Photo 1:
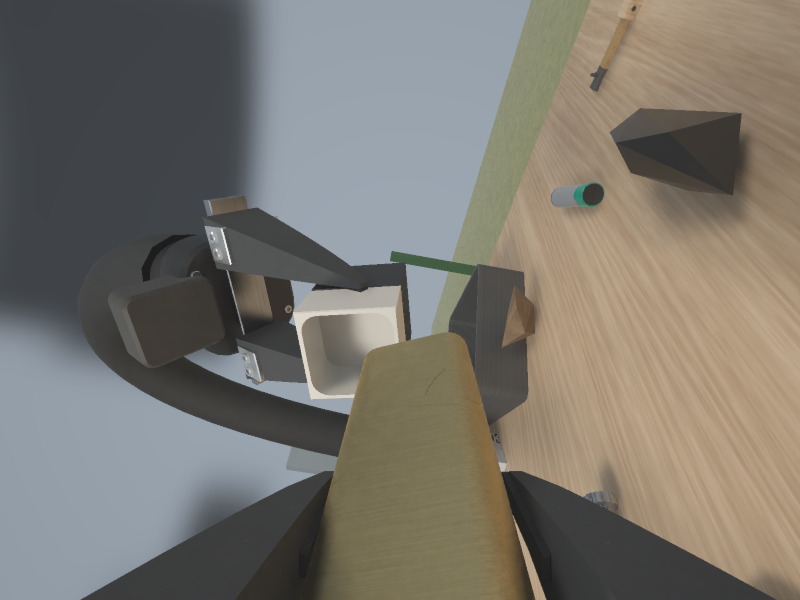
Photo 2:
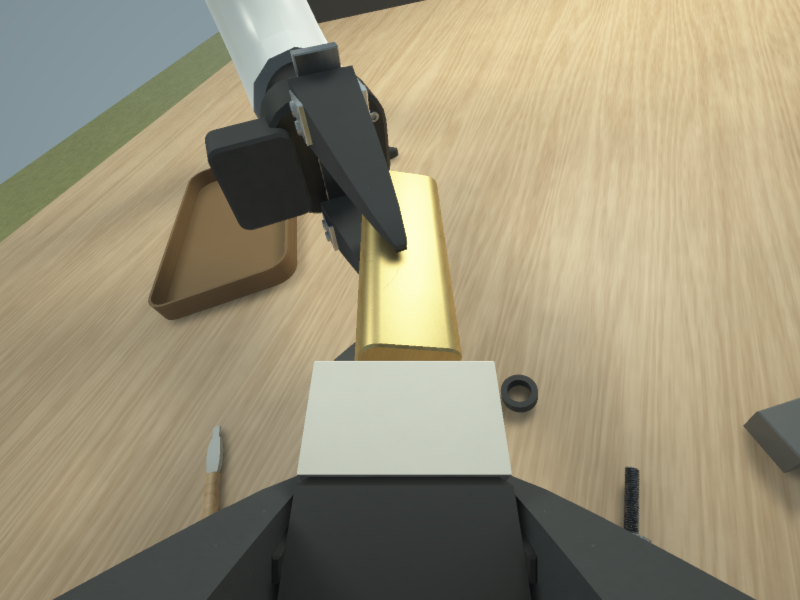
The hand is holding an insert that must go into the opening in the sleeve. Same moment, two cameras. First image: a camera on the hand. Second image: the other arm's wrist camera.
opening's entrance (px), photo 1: x=351, y=356
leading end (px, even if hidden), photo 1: x=422, y=384
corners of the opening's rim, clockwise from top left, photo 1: x=298, y=316, x=391, y=311, x=400, y=392, x=314, y=396
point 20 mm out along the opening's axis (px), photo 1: x=338, y=388
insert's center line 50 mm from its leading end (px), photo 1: x=426, y=528
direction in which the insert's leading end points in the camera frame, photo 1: [0.03, -0.35, 0.94]
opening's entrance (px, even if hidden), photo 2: x=404, y=397
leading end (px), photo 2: x=405, y=374
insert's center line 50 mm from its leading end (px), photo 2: x=400, y=261
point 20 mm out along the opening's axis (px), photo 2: x=404, y=326
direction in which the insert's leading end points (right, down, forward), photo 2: [0.03, 0.78, -0.62]
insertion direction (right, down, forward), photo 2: [0.00, 0.80, -0.60]
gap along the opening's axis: 18.9 mm
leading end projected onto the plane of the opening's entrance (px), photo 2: x=405, y=434
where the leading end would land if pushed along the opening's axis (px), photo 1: x=423, y=353
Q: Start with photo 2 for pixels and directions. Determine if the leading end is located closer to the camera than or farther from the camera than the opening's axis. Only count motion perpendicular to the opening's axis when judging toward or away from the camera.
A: farther
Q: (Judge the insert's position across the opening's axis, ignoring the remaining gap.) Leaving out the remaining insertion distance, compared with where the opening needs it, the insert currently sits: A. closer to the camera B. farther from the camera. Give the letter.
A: B
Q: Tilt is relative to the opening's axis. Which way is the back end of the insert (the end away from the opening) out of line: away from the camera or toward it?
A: Away from the camera
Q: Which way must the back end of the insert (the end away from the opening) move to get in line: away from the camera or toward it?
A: Toward it
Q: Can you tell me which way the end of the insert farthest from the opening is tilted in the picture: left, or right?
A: Left
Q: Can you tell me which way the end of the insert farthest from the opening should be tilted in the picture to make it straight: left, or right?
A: Right
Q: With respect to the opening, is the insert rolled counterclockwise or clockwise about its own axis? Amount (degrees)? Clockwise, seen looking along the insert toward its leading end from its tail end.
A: counterclockwise, 10°
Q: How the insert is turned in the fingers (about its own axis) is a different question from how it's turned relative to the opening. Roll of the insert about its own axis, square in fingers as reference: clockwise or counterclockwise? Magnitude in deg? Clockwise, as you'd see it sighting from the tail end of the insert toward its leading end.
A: counterclockwise, 13°
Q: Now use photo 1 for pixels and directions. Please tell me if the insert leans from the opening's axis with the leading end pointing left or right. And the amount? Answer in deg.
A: left, 1°
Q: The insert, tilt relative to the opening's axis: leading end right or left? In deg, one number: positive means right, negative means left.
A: -1
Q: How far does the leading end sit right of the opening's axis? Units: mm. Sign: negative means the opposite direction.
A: +24.7
